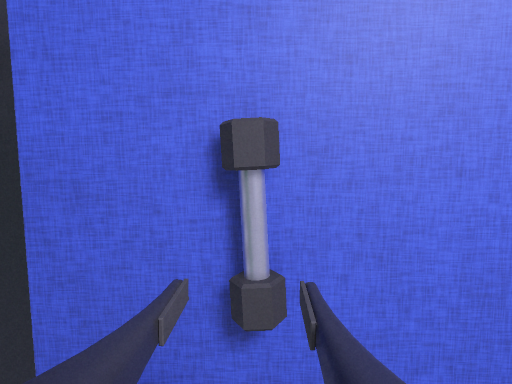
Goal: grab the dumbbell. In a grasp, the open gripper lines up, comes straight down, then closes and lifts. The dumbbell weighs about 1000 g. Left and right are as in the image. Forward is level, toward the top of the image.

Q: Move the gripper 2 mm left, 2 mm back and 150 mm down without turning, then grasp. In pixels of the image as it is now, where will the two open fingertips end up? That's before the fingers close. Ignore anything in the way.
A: [224, 227] and [282, 228]

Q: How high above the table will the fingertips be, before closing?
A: 32 mm

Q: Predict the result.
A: It slips out of the fingers as they lift.

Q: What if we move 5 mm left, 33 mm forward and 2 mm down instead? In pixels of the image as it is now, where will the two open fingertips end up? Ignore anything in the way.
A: [178, 218] and [290, 220]

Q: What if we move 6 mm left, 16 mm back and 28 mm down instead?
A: [189, 297] and [283, 299]
